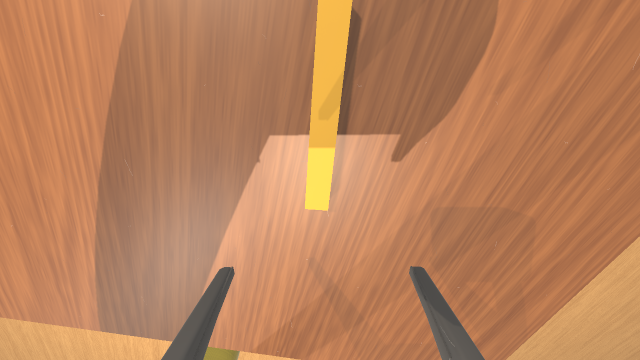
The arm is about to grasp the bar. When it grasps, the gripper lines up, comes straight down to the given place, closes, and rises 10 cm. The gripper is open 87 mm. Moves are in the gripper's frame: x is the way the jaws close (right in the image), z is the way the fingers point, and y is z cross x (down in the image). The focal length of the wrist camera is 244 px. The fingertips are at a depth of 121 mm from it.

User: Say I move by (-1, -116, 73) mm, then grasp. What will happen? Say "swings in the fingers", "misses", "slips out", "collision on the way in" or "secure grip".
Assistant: secure grip

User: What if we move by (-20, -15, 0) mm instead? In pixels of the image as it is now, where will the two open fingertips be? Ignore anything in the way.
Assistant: (185, 247) and (372, 246)

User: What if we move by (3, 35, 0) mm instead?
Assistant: (250, 314) and (405, 314)
